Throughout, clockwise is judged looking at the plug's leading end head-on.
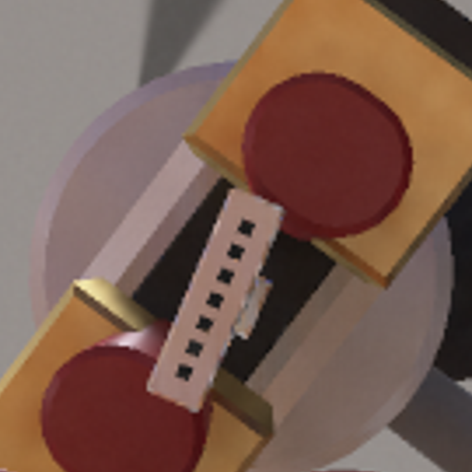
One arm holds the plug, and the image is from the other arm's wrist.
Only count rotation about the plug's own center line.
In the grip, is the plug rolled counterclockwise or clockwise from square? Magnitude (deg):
14° counterclockwise
